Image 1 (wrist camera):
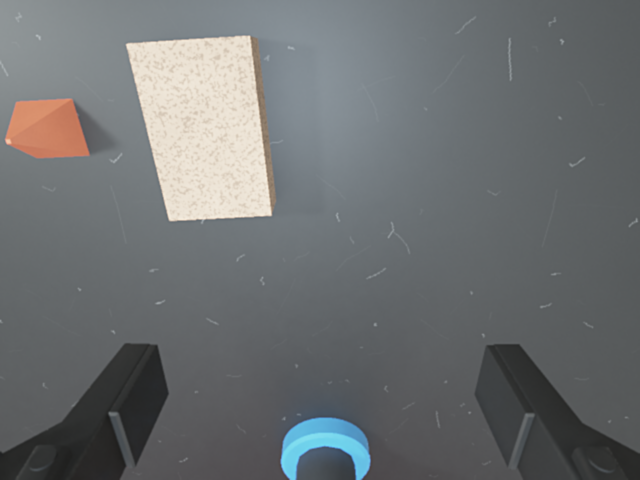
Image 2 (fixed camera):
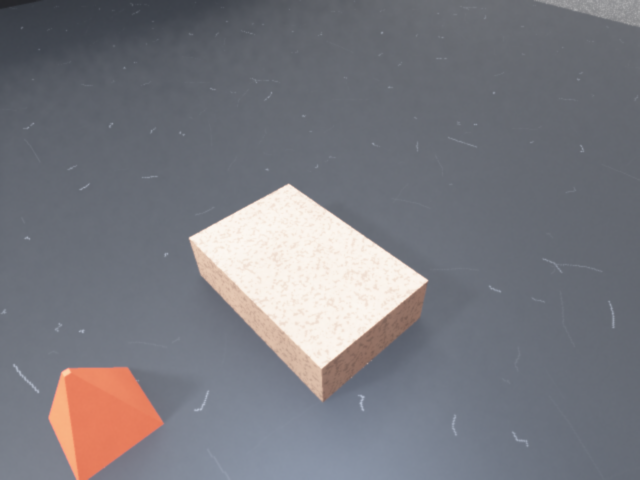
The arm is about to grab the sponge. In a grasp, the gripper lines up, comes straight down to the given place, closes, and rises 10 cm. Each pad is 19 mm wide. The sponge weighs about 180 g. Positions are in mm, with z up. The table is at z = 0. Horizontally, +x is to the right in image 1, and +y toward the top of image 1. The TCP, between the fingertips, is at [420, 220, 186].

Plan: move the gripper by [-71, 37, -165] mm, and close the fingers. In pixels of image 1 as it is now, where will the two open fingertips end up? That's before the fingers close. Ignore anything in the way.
[138, 136] and [282, 136]

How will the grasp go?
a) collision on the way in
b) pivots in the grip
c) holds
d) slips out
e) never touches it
c

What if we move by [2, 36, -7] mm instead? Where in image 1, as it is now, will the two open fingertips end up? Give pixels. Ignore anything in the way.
[158, 248] and [500, 248]

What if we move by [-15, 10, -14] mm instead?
[127, 313] and [420, 314]
